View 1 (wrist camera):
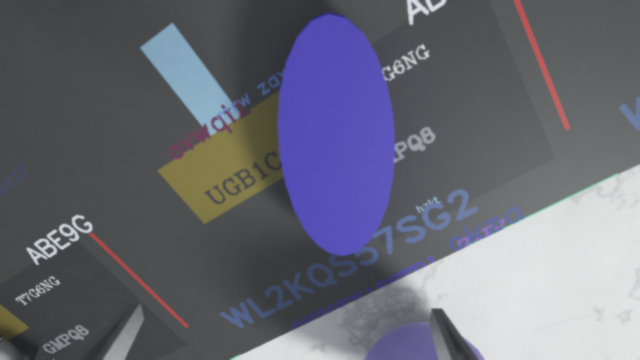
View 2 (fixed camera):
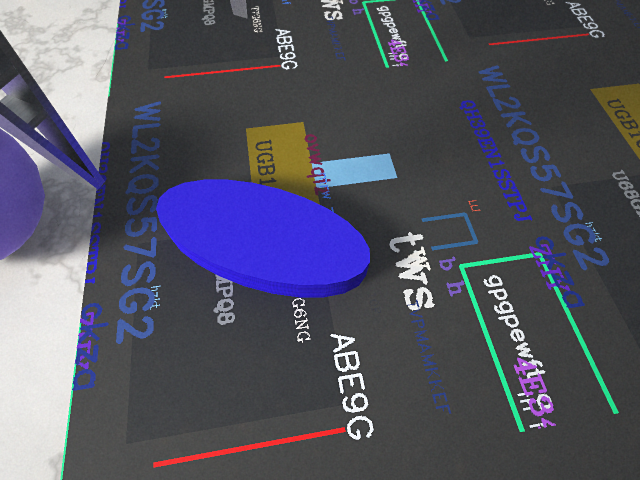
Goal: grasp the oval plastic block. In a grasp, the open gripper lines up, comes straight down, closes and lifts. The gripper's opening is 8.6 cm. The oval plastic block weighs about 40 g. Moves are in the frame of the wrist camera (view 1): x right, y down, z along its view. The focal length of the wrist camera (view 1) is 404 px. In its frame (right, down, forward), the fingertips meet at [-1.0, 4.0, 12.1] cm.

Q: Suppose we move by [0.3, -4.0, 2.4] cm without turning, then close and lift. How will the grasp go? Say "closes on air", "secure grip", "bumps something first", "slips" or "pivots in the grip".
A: closes on air

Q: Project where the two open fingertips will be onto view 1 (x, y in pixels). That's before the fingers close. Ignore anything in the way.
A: [179, 178] and [419, 182]

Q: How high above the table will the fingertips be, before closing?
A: 2.4 cm

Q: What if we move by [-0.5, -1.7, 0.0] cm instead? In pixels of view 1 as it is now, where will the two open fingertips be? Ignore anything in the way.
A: [126, 254] and [414, 258]
